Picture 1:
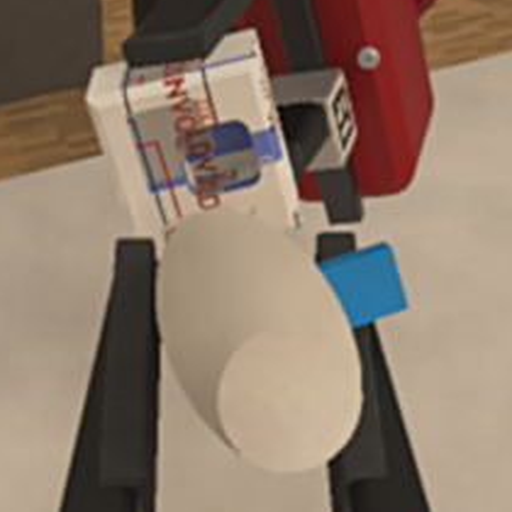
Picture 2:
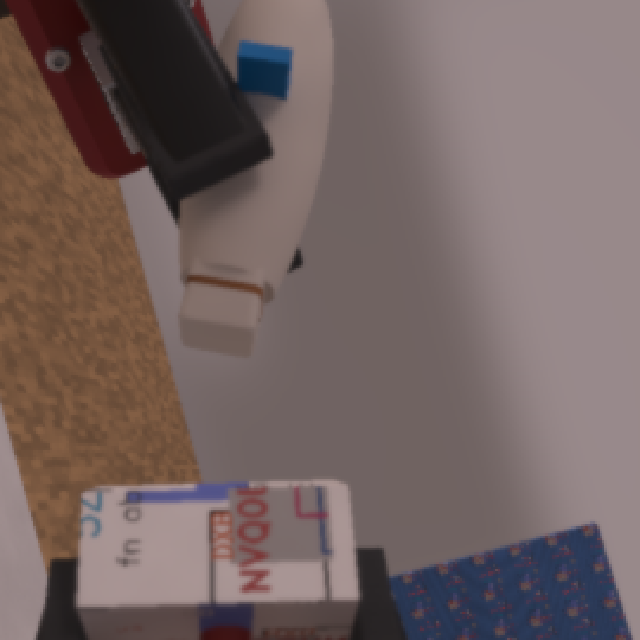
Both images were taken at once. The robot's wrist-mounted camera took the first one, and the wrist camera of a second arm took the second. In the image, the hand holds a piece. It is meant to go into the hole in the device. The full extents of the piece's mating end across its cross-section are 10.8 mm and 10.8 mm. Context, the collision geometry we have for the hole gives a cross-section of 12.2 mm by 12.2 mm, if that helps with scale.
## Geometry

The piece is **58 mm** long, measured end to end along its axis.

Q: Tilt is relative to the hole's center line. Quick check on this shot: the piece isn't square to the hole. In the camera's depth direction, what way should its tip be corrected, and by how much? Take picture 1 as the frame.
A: Toward the camera, 15°

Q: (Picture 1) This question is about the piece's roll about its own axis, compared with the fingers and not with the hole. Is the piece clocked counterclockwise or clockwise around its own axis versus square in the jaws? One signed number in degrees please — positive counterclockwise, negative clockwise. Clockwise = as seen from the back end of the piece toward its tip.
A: 15

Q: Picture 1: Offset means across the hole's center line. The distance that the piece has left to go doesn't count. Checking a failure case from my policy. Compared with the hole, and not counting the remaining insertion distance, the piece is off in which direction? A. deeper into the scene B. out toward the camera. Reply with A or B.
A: A

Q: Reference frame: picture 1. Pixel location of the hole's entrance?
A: (218, 159)

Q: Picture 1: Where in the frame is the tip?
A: (207, 247)

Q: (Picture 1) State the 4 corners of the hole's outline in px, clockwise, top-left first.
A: (171, 134), (245, 116), (263, 183), (192, 200)

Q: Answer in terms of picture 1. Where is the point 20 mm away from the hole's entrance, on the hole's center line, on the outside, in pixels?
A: (218, 215)

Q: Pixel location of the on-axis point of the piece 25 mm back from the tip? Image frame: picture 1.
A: (234, 297)

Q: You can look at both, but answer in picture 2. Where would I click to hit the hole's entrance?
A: (222, 515)

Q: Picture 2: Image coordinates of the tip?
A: (216, 338)

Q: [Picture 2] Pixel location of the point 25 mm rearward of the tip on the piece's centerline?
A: (248, 187)

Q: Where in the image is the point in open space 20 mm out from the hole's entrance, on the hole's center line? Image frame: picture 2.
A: (218, 383)

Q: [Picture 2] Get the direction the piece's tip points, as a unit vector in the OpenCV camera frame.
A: [-0.19, 0.93, -0.31]

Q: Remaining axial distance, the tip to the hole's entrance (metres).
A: 0.0287 m

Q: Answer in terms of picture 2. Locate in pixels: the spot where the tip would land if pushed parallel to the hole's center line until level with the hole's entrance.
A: (220, 520)

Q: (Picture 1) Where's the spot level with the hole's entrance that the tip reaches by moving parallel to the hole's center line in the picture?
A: (209, 162)

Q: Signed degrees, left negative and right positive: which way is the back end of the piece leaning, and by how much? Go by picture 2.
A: +13°

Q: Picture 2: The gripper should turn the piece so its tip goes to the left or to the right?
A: So the tip goes to the right.
